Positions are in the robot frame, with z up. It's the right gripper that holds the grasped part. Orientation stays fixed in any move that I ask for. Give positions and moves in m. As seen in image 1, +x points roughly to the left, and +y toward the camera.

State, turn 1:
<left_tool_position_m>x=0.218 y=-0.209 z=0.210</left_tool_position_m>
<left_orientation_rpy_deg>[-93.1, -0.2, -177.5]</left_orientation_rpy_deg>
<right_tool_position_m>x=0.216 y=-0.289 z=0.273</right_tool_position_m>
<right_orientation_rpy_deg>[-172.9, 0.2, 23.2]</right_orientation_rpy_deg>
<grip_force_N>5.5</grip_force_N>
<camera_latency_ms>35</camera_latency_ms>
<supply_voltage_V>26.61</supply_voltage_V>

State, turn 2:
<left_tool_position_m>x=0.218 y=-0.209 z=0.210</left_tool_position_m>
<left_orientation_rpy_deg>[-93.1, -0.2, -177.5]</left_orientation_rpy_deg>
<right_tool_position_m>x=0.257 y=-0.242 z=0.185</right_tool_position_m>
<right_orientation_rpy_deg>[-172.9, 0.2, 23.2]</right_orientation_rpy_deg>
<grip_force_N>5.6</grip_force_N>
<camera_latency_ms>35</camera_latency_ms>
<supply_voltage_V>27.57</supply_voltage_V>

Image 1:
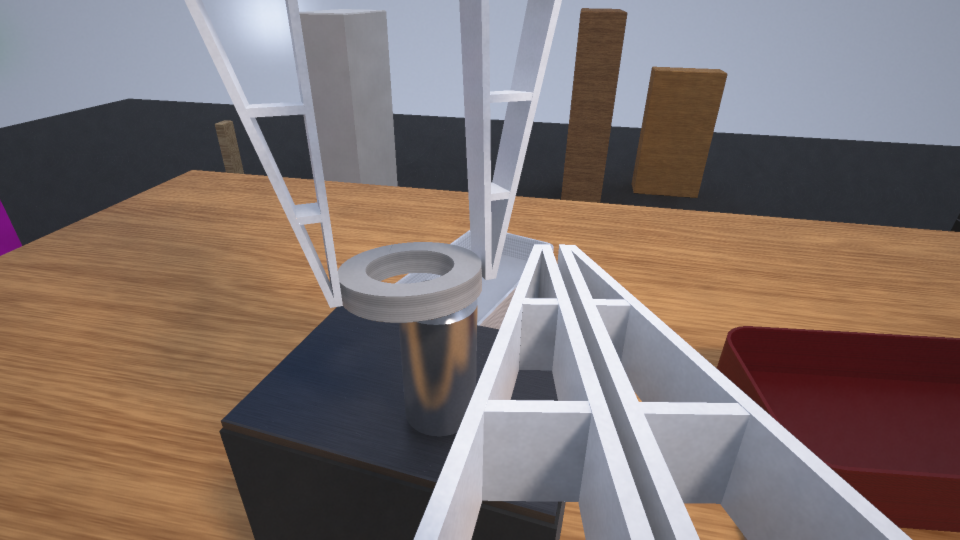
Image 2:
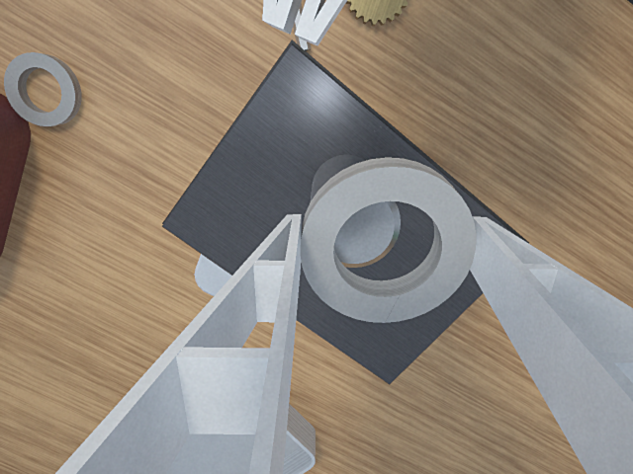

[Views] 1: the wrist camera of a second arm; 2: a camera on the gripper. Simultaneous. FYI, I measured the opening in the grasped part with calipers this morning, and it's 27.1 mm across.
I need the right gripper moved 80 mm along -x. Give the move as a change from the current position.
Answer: x=-0.080 y=0.000 z=0.000
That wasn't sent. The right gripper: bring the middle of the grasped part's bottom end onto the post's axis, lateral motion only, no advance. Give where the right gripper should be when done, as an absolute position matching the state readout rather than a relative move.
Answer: x=0.249 y=-0.243 z=0.185
